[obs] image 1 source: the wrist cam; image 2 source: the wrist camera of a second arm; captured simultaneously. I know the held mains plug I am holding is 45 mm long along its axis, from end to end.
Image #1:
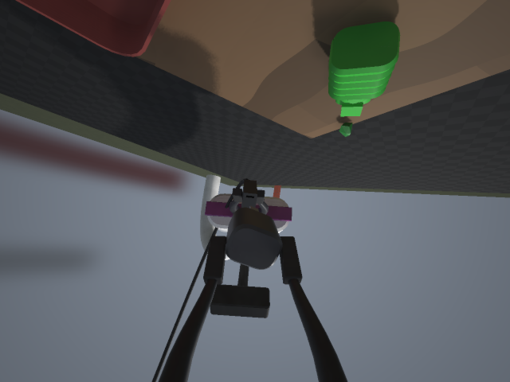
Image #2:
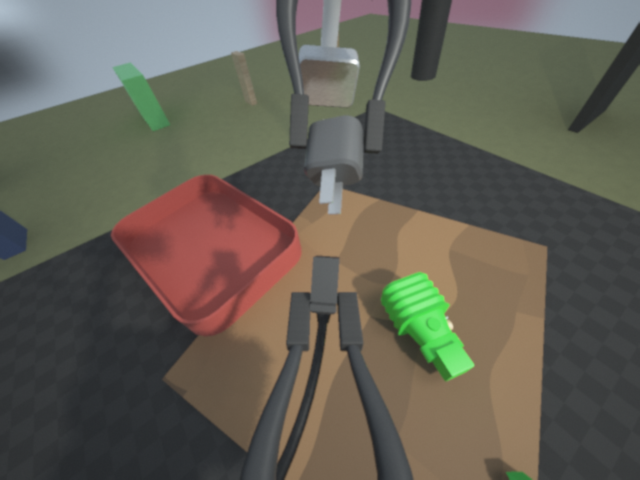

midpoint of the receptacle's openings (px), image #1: x=249, y=203
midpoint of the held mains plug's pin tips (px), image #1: x=250, y=215
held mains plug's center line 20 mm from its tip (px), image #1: x=251, y=227
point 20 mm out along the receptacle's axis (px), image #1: x=249, y=218
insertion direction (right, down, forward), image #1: [-0.03, -0.52, 0.85]
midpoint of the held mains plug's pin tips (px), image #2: x=330, y=208
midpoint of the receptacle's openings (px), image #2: x=327, y=256
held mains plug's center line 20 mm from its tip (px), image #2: x=333, y=172
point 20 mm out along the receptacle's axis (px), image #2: x=330, y=213
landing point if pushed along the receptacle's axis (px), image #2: x=327, y=256
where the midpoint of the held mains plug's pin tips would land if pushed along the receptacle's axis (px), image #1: x=249, y=198

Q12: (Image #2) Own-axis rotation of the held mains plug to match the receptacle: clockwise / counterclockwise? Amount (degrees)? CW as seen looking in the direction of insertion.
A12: counterclockwise, 17°

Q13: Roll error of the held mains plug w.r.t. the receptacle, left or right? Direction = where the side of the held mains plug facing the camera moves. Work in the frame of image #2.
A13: left

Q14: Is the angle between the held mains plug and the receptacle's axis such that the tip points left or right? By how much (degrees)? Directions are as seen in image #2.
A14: left, 1°

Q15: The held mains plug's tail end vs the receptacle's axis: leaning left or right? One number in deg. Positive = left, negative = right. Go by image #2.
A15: -1

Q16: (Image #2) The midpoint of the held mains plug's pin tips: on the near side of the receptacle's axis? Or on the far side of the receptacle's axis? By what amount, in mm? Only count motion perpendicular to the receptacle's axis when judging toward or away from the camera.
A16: far side, 4.9 mm

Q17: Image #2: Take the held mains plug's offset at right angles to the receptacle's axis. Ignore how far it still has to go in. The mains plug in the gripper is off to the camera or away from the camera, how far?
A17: Away from the camera, 4.9 mm.

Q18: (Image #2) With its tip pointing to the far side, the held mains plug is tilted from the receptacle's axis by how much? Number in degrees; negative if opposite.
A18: -16

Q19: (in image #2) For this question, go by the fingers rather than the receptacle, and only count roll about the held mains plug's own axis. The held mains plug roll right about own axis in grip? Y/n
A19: no

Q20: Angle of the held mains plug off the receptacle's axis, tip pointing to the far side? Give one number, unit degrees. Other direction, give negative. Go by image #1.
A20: 16

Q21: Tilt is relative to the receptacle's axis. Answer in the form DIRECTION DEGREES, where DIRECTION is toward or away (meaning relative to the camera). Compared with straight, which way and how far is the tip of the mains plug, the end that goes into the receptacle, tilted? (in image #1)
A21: away 16

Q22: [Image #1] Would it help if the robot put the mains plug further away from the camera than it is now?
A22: Yes

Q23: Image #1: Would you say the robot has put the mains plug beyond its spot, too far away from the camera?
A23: No
